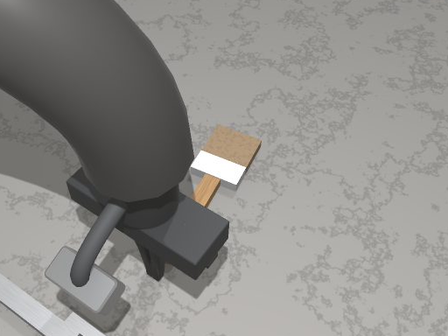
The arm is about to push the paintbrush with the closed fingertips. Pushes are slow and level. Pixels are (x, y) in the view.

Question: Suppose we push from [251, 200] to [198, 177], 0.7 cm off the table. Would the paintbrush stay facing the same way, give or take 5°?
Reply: No
